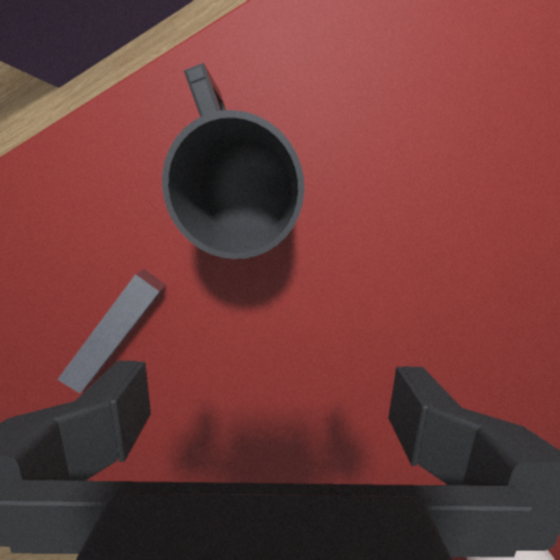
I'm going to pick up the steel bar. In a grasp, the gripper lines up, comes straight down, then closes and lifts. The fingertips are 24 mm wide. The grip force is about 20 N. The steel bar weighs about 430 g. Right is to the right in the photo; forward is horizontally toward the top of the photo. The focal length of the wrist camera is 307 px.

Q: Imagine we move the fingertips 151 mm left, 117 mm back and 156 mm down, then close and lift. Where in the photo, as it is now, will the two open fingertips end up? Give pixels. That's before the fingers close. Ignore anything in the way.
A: (71, 392) and (168, 394)

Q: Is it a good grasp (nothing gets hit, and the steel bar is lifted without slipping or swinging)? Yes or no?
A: No
